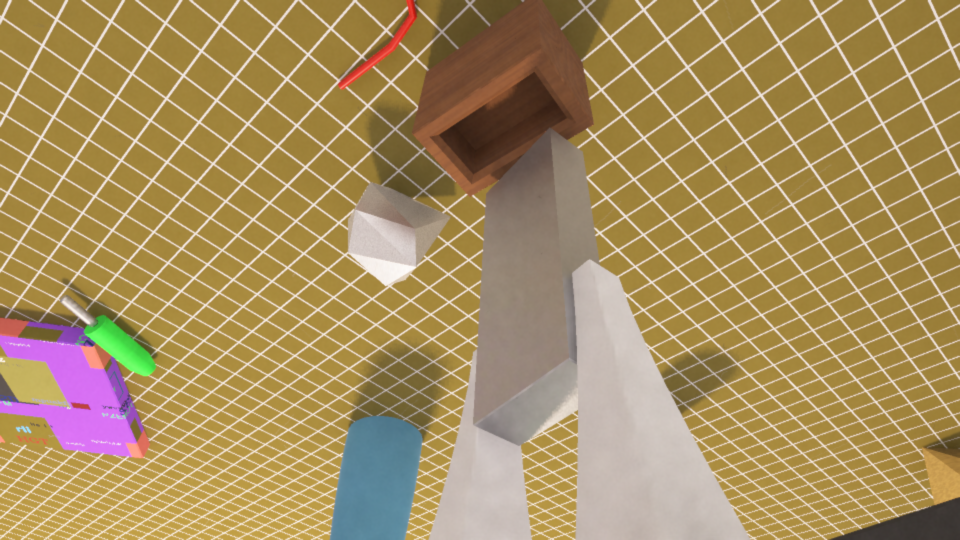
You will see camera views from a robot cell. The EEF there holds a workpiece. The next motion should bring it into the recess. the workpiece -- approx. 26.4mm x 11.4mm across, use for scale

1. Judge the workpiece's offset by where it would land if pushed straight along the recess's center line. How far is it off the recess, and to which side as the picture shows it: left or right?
8.1 mm to the right

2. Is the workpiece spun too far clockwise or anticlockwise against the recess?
anticlockwise

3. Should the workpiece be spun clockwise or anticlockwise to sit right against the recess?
clockwise

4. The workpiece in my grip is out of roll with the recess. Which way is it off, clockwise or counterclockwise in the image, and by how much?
Counterclockwise, by 16°.

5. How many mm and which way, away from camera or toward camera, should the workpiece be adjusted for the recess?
11.4 mm toward the camera.

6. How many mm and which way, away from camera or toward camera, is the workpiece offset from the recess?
11.4 mm away from the camera.

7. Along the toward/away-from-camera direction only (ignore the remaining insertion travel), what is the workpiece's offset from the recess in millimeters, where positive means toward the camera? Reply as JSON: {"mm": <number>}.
{"mm": -11.4}
